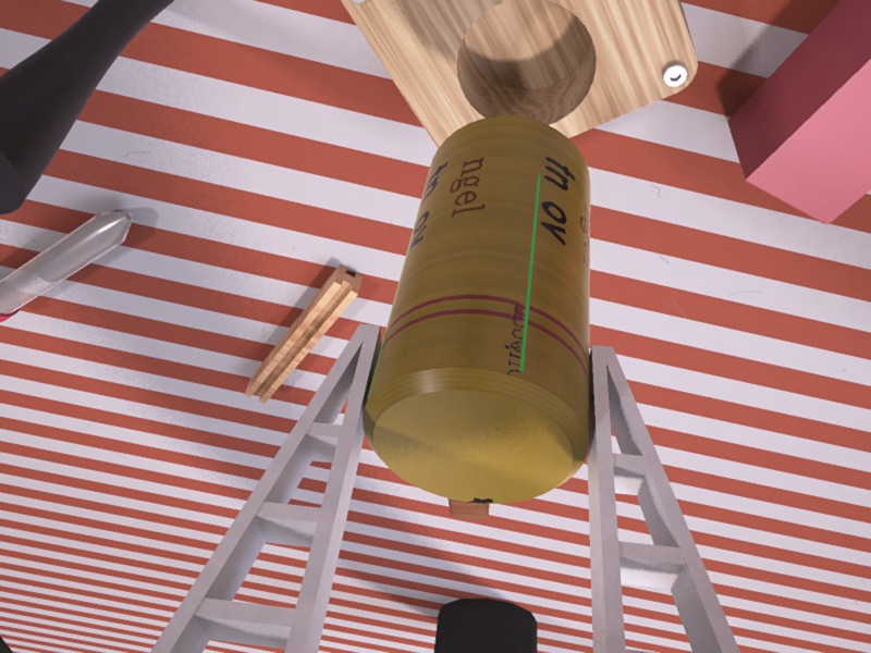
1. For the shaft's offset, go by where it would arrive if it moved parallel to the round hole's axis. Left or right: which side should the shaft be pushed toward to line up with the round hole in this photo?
right

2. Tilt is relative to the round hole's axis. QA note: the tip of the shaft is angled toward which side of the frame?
Right

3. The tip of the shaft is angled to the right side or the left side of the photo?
It is angled to the right side.

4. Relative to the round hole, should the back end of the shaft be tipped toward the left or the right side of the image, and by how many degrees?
Toward the right side, 2 degrees

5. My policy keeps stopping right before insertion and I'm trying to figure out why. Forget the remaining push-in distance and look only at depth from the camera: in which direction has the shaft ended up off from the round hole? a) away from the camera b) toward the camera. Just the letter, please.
a

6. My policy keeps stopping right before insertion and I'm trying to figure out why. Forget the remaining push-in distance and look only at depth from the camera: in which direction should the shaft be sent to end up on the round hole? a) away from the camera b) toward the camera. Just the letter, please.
b

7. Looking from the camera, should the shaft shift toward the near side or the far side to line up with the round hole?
Near side
